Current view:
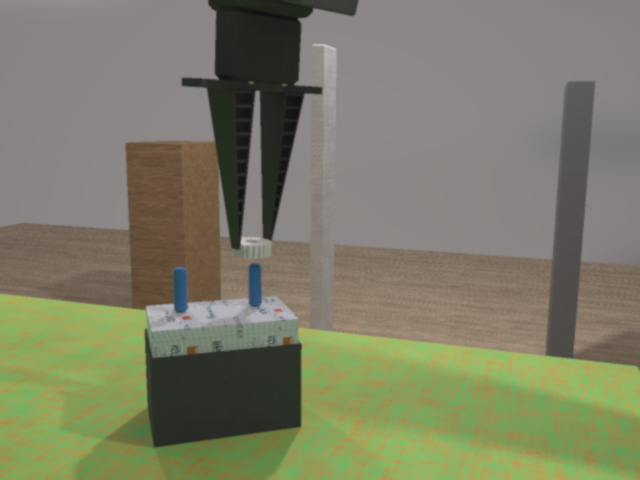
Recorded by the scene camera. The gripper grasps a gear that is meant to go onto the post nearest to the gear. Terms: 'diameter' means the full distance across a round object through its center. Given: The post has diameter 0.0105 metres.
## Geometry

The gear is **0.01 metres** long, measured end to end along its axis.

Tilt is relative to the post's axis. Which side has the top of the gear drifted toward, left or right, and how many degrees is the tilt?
Right, 3°
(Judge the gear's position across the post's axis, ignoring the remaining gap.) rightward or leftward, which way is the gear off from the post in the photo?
leftward
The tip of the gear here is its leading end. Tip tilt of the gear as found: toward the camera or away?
As found, the tip is tilted 3° away from the camera.
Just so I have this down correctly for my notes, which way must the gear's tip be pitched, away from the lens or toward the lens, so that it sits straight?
Toward
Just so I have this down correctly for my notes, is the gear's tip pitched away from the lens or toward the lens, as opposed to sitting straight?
Away
